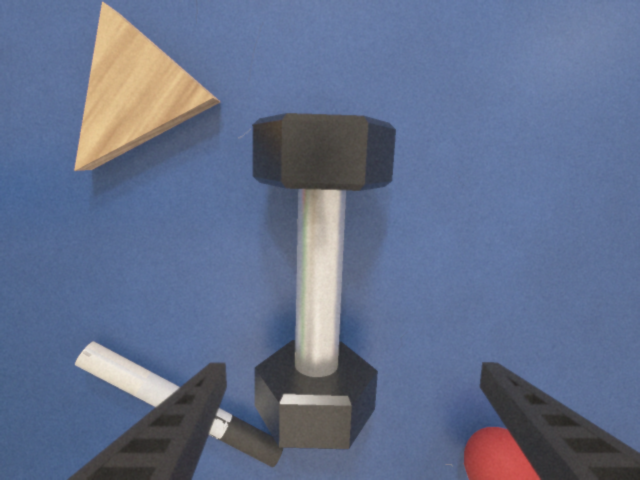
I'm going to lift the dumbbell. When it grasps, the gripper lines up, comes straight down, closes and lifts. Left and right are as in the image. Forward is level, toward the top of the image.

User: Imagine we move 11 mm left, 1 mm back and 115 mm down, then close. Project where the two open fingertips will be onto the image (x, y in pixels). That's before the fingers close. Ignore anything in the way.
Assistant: (256, 265) and (382, 265)

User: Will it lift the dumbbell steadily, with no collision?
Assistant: Yes.
